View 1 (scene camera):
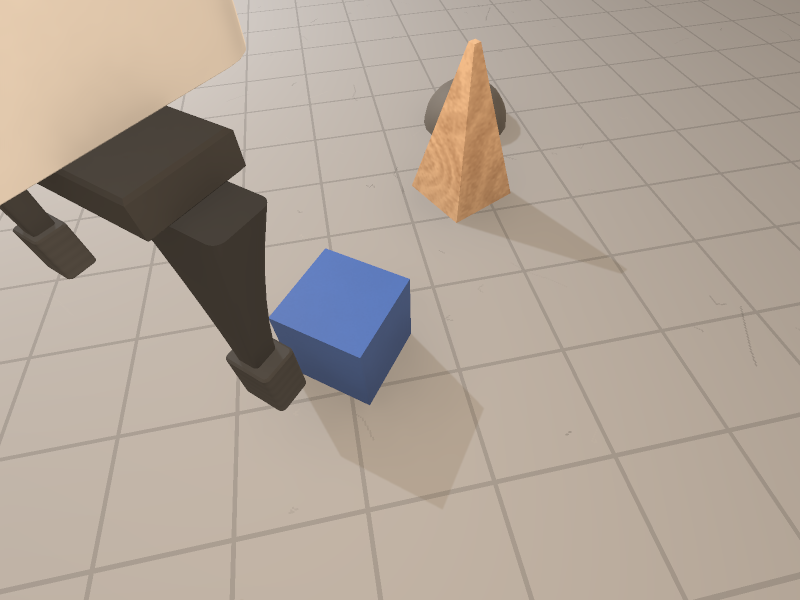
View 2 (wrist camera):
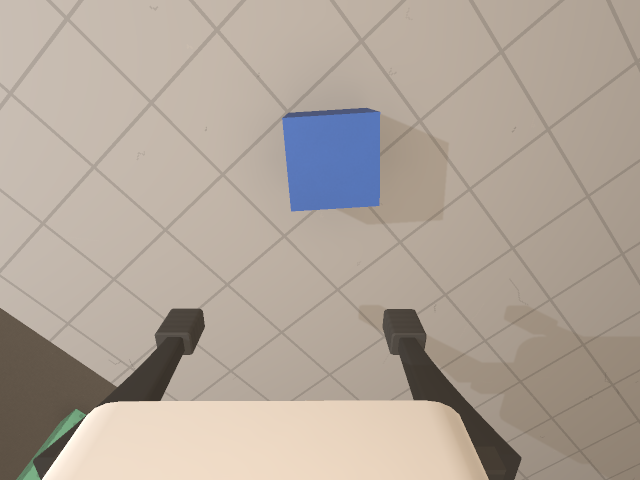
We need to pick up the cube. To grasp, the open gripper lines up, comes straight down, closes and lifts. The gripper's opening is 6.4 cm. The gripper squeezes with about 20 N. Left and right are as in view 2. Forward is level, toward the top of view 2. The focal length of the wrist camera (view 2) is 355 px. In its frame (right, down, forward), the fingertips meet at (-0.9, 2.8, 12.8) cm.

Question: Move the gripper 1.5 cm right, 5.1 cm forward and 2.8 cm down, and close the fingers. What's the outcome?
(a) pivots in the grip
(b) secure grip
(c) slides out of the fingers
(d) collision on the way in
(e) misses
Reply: e
